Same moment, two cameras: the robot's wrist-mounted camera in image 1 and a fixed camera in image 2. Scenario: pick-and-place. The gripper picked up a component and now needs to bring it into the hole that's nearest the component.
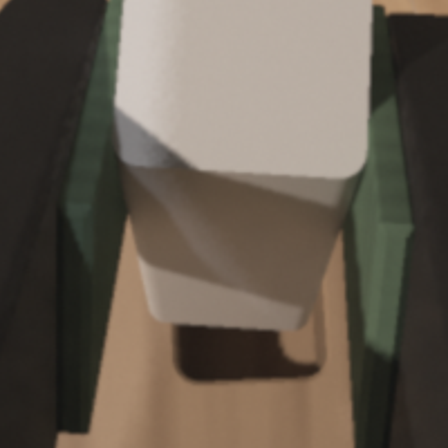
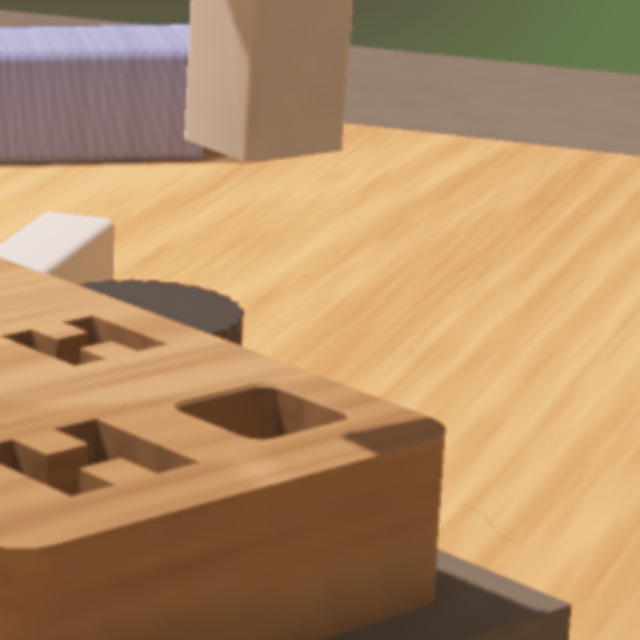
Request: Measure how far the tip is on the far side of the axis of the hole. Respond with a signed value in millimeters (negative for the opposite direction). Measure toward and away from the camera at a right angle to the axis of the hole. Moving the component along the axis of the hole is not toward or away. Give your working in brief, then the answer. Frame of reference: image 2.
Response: Tip at (263, 143), hole at (262, 410)
Gap along the axis ≈ 34.5 mm
Pushed straight in, it lands at (251, 405)
Its miss has a component of 3.9 px away from the camera
Scale that way ≈ 2.51 px/mm
Offset = 3.9 / 2.51 = 1.6 mm
=> 1.6
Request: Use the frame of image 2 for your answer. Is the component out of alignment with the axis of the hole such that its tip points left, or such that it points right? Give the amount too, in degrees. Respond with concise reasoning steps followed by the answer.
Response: Tip at (263, 143)
10 mm back along its center line: (267, 64)
If it were straight, that would be at (266, 64)
The difference has a component of 1.1 px right
At about 8.13 px/mm, that's 1.1 / 8.13 = 0.1 mm
Its back end leans asin(0.1 / 10) = 1° that way, so its tip points left
=> left, 1 degree
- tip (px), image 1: (232, 247)
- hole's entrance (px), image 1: (249, 304)
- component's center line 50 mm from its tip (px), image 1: (242, 86)
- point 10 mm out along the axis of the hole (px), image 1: (250, 289)
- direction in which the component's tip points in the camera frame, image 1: [0.03, 0.30, 0.95]
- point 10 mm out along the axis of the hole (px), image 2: (266, 335)
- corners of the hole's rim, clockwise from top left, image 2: (168, 405), (267, 380), (357, 415), (257, 441)
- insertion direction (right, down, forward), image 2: [-0.01, 0.92, 0.39]
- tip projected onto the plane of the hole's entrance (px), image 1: (230, 305)
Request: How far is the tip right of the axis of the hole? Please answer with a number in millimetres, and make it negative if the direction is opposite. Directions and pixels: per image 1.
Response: -2.1
